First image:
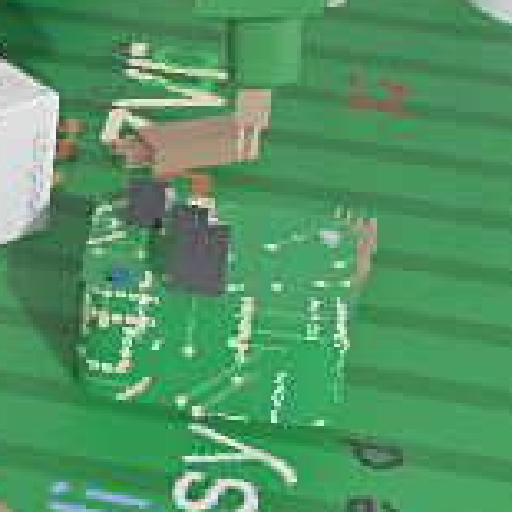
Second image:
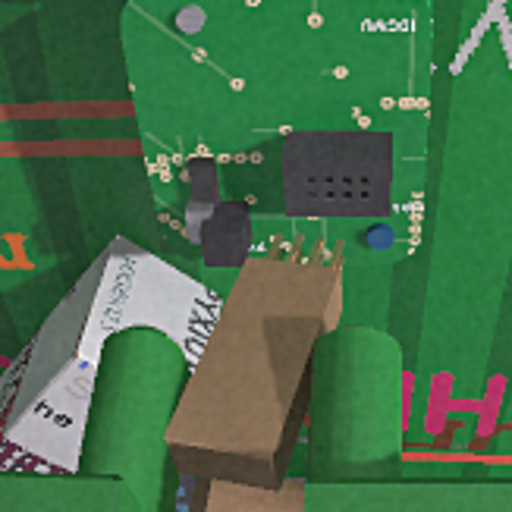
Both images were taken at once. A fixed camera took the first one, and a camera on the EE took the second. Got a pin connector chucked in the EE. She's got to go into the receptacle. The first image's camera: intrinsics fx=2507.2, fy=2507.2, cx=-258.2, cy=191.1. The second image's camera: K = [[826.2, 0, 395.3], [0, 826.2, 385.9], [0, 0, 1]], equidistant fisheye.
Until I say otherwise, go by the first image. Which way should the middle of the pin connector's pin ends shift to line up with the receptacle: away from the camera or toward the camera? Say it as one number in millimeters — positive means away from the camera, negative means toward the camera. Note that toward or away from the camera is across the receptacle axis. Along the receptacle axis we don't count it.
-2.0
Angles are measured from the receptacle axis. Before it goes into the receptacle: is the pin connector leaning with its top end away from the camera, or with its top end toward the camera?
away
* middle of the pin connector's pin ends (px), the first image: (245, 151)
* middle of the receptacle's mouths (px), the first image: (201, 241)
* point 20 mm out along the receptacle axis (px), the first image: (213, 149)
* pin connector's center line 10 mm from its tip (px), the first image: (253, 100)
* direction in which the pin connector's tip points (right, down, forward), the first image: [-0.07, 0.95, 0.32]
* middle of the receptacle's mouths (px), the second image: (337, 188)
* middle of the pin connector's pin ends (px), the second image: (310, 245)
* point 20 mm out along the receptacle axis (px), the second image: (329, 283)
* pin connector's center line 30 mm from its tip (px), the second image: (230, 442)
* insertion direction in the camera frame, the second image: [0.00, -0.77, 0.63]
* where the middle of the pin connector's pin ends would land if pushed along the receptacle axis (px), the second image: (322, 155)
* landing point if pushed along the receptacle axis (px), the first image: (233, 240)
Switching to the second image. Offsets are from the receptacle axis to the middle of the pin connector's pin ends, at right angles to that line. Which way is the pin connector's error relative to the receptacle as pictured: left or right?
Left
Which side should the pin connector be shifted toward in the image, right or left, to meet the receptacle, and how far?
Right, 2.7 mm
